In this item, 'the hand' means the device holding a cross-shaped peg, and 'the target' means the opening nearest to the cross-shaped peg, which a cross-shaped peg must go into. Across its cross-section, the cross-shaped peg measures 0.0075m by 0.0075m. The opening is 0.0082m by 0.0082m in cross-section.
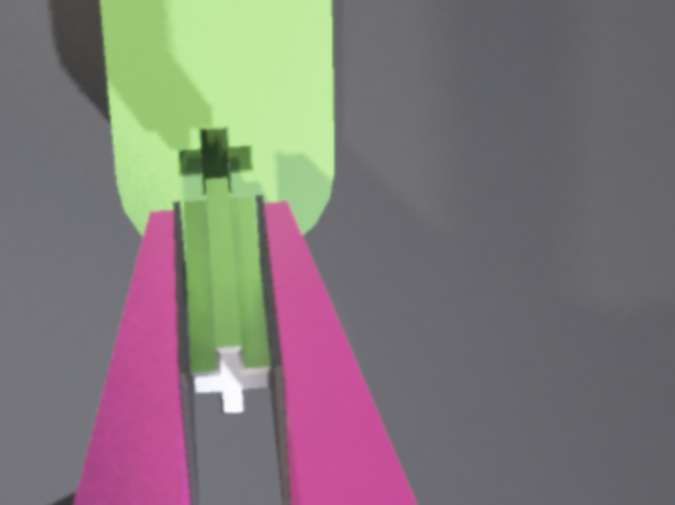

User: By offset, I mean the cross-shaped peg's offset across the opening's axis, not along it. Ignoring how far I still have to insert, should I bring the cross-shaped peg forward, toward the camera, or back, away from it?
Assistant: I should bring it forward.
